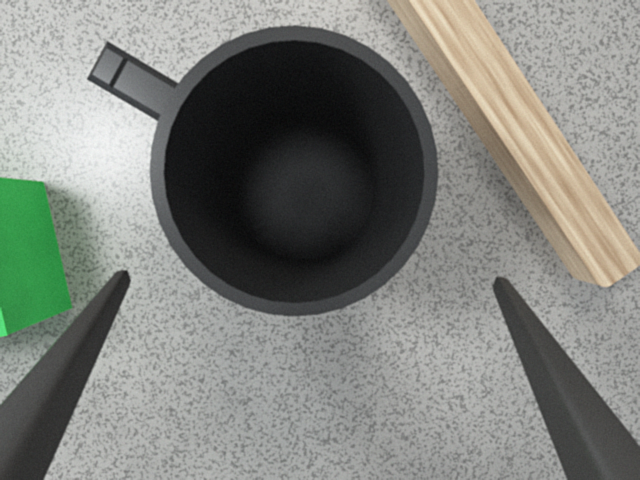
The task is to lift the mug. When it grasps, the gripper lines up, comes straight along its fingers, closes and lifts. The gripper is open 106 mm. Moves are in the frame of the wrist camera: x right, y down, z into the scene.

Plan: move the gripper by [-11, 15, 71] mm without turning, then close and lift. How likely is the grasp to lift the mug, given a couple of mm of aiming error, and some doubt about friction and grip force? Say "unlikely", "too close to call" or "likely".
unlikely
